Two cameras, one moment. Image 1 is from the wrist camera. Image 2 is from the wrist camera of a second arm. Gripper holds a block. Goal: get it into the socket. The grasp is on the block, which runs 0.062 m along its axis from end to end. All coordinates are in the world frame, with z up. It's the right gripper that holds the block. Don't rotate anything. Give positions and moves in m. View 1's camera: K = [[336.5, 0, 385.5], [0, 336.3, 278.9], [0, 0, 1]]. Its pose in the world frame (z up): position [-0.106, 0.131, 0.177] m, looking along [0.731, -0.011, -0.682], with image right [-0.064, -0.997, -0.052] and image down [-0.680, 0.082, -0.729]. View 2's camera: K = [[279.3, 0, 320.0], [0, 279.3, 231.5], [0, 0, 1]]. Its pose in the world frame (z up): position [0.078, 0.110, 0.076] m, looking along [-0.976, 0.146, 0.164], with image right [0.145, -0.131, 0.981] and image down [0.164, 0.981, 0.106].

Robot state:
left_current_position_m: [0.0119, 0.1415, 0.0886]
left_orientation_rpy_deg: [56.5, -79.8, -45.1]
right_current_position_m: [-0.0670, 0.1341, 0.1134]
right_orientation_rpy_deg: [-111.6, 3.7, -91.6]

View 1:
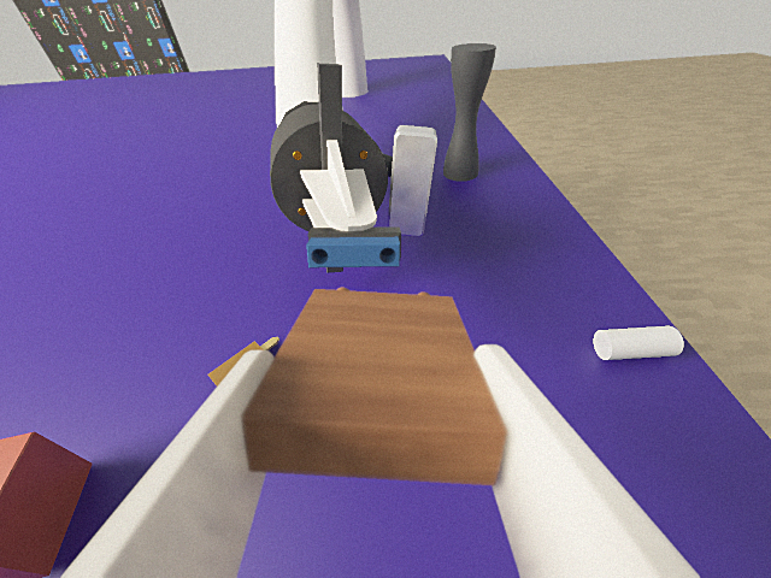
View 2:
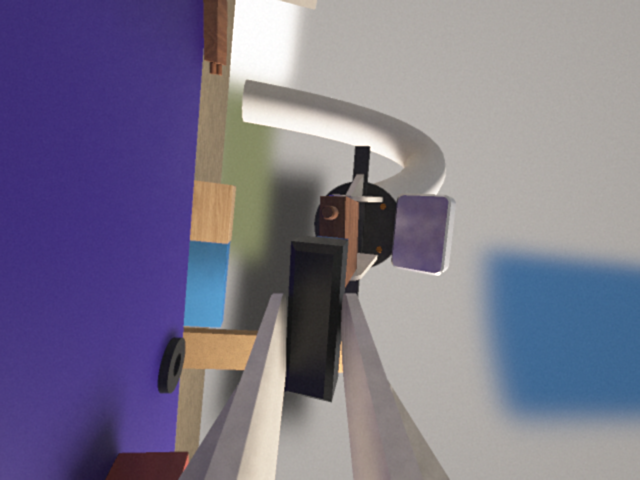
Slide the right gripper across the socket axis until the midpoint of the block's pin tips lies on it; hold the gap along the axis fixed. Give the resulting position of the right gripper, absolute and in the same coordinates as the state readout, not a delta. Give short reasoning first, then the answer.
Now at [-0.0670, 0.1341, 0.1134]
Move by [0.0027, 0.0101, 0.0068]
x: -0.0670 + 0.0027 = -0.0643
y: 0.1341 + 0.0101 = 0.1442
z: 0.1134 + 0.0068 = 0.1202
Answer: [-0.0643, 0.1442, 0.1202]
